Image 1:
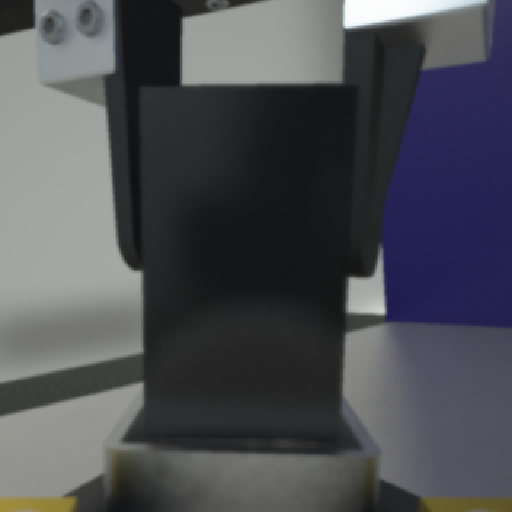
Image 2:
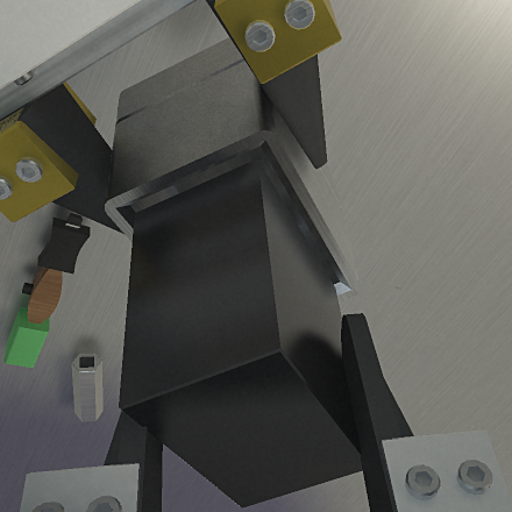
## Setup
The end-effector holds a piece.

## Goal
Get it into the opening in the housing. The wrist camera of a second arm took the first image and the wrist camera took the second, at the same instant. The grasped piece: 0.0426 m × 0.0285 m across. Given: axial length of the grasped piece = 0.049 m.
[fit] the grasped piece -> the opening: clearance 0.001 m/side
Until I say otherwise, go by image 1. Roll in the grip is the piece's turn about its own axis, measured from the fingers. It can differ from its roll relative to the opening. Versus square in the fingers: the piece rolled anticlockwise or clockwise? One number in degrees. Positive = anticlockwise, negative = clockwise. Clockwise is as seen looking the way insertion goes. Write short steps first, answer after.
Across its leading end, its midline runs from x=163, y=397 to x=319, y=401
Square in the fingers, that would run from x=174, y=389 to x=316, y=410
So it's rolled about 24° anticlockwise
Answer: 24
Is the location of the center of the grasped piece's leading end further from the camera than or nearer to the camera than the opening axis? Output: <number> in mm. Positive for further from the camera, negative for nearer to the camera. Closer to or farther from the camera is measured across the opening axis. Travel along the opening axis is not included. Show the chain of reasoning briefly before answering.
Image 1: leading end at x=240, y=399, opening at x=240, y=399
Image 2: leading end at x=242, y=252, opening at x=243, y=252
Let g be the gap along the axis, d the offset away from image 1's camera, and s the offset to the right in image 1
s ≈ 0.1 mm
In image 1 it looks 0.1 mm out along the axis: 0.96 g + 0.27 d = 0.1
In image 2 it looks 0.0 mm out along the axis: 0.68 g + 0.67 d + 0.29 s = 0.0
Solving: g = 0.2 mm, d = -0.2 mm
Answer: -0.2
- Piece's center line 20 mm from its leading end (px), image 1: x=242, y=291
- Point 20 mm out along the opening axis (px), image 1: x=242, y=291
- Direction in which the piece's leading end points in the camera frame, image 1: [-0.01, 0.98, 0.18]
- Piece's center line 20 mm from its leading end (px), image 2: x=248, y=318
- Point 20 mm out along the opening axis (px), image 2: x=249, y=318
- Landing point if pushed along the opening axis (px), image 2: x=242, y=251
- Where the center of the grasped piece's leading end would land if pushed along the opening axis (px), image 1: x=240, y=400
